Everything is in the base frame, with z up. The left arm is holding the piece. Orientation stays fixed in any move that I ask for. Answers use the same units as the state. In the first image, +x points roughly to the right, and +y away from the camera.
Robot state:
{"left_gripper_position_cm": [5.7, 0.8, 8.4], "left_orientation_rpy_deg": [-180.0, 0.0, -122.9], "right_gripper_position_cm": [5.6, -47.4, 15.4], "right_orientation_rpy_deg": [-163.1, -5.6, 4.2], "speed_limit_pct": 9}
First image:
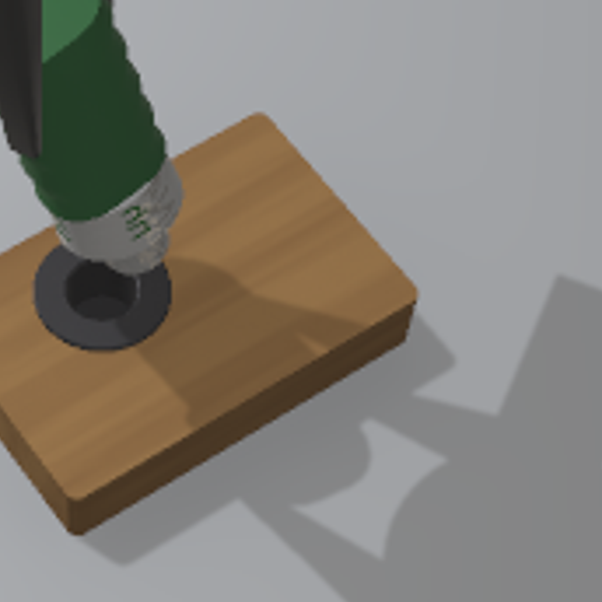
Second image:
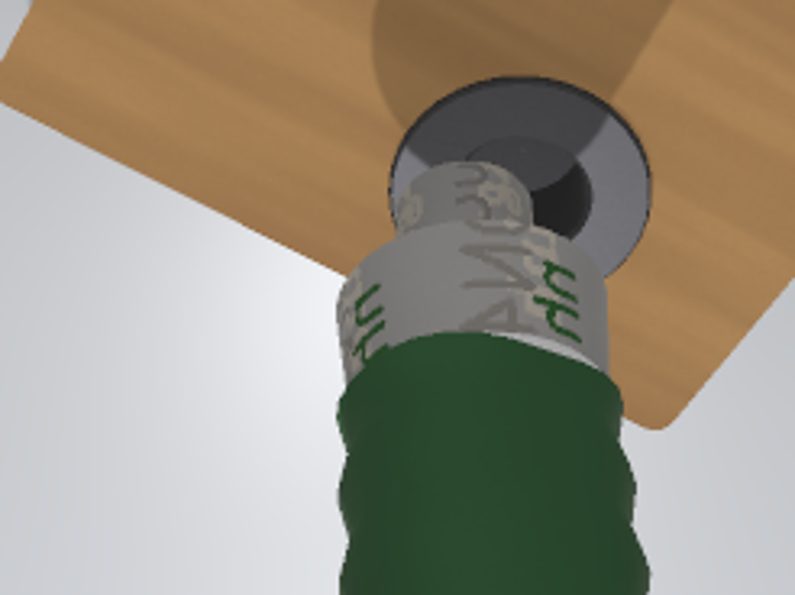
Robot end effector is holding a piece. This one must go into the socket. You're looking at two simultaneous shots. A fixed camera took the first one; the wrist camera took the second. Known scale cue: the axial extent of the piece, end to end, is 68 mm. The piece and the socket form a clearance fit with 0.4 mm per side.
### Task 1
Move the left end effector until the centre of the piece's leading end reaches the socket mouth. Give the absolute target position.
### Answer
[4.9, 0.6, 7.4]

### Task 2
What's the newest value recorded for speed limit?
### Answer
9%

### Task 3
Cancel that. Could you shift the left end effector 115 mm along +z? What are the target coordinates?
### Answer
[5.7, 0.8, 19.9]
